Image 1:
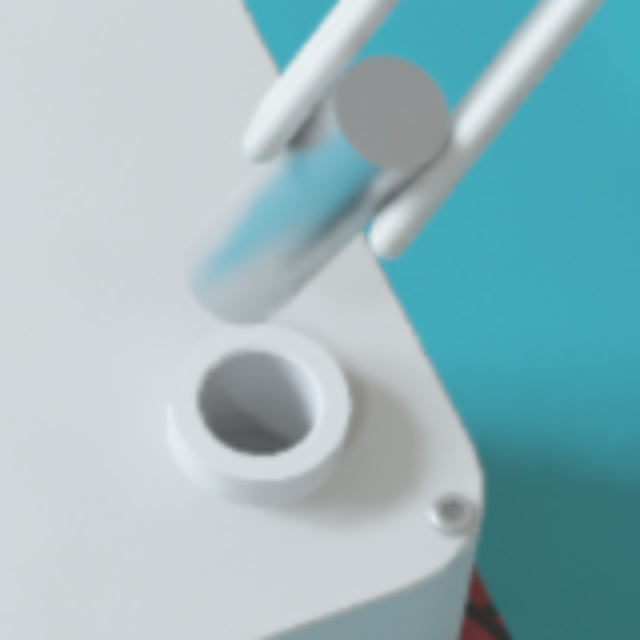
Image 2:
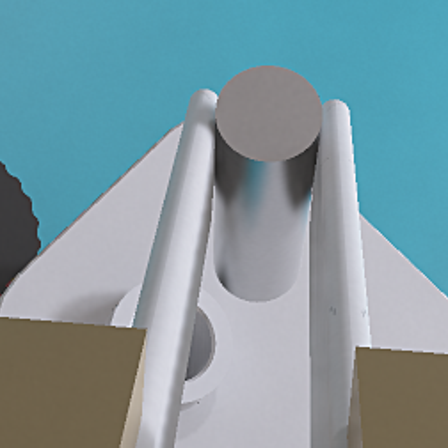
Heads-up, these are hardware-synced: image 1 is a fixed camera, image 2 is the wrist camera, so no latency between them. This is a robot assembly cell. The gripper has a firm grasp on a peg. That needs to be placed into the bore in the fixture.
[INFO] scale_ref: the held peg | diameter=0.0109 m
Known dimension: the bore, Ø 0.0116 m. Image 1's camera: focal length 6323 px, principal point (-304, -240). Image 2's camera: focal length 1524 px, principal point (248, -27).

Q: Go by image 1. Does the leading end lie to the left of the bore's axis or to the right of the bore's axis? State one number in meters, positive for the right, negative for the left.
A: -0.0035
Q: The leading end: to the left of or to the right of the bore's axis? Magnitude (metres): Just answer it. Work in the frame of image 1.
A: left, 0.0035 m
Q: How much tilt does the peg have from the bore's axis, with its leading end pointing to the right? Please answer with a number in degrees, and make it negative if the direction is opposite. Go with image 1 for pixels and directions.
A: -17
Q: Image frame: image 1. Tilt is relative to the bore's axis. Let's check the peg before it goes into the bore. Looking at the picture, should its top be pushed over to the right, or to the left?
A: Left
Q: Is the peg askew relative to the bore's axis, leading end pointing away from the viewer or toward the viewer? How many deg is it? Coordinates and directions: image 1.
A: away, 7°
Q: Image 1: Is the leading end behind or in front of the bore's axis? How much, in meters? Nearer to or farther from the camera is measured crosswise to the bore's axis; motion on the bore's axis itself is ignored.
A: in front, 0.0014 m
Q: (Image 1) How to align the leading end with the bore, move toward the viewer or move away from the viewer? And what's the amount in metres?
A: away, 0.0014 m
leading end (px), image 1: (238, 271)
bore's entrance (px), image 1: (259, 401)
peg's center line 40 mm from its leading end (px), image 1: (388, 115)
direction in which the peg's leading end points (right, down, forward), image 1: [-0.26, 0.42, 0.87]
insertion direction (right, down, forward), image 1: [0.01, 0.57, 0.82]
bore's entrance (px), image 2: (172, 339)
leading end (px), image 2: (257, 260)
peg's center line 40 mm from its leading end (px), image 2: (268, 116)
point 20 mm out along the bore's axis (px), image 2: (218, 293)
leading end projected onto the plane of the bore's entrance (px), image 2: (192, 323)
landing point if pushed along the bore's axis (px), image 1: (222, 408)
